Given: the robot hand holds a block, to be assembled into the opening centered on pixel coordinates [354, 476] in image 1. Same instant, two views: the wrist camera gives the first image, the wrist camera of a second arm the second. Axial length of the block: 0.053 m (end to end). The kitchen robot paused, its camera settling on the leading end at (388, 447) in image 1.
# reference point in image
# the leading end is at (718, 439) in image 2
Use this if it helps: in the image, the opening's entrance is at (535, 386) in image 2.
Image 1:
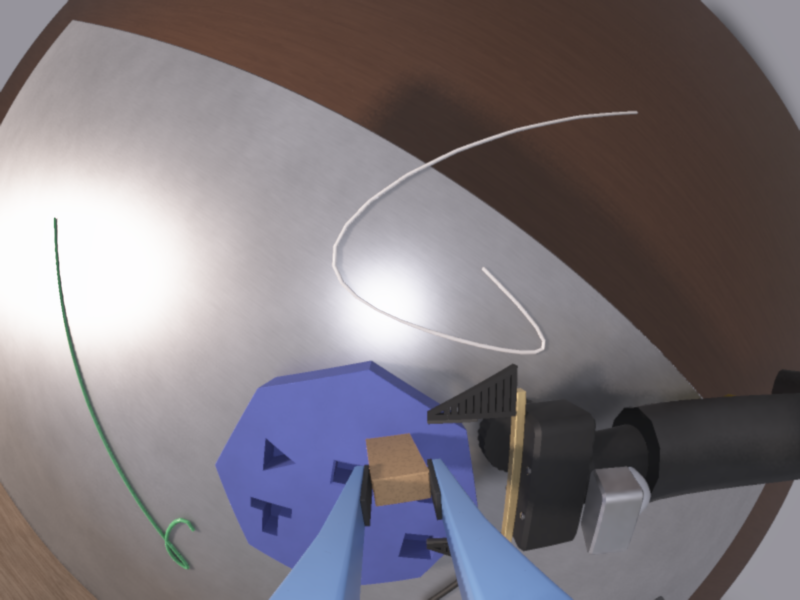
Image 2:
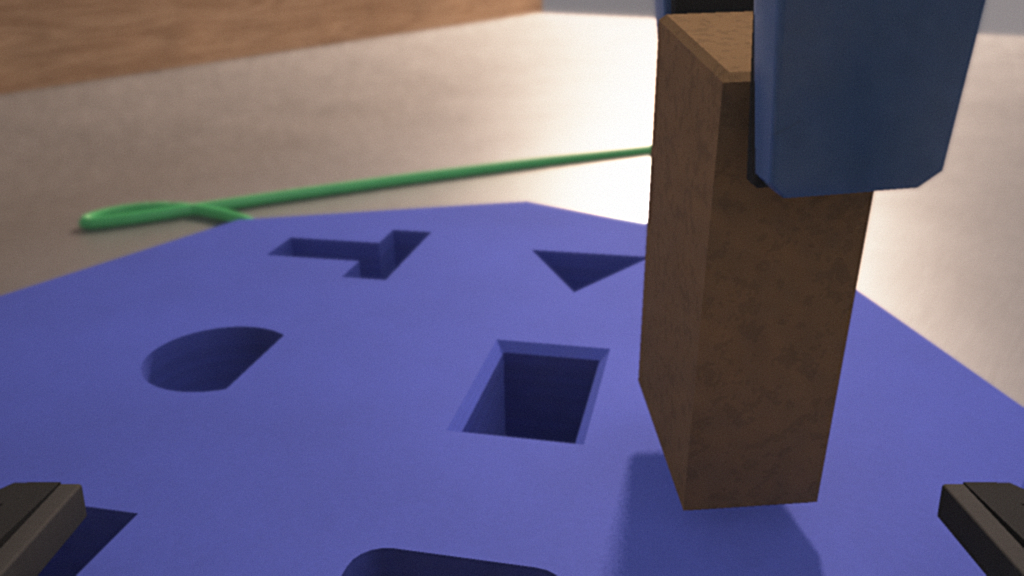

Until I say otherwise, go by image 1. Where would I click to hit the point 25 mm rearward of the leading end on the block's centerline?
(394, 464)
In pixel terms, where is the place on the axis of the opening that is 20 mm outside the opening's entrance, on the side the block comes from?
(352, 492)
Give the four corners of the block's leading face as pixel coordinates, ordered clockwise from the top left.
(366, 439), (408, 433), (410, 454), (369, 460)
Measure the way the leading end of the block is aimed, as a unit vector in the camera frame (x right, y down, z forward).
[-0.15, 0.03, 0.99]
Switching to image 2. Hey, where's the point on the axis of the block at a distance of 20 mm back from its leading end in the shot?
(732, 309)
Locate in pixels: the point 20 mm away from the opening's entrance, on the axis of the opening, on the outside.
(534, 268)
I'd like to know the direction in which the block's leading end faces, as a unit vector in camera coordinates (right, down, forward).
[0.02, 0.88, 0.47]
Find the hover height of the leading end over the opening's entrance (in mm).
3.9
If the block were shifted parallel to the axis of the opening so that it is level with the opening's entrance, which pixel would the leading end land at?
(716, 464)
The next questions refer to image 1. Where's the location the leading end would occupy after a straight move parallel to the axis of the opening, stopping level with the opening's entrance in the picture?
(388, 444)
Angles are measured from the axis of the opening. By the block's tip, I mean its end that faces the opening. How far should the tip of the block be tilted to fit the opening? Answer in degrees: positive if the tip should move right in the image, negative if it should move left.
+6°
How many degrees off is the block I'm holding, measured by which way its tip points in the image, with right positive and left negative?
-6°
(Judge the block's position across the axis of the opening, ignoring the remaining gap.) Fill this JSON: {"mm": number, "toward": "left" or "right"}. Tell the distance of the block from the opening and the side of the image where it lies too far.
{"mm": 20.0, "toward": "right"}
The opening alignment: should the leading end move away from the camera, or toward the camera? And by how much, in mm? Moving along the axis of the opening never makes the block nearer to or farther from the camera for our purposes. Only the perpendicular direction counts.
26.3 mm away
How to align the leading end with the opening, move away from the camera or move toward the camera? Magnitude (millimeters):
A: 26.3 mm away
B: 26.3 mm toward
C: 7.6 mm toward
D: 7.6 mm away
A
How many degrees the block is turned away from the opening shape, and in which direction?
17° counterclockwise
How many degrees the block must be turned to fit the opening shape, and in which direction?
17° clockwise
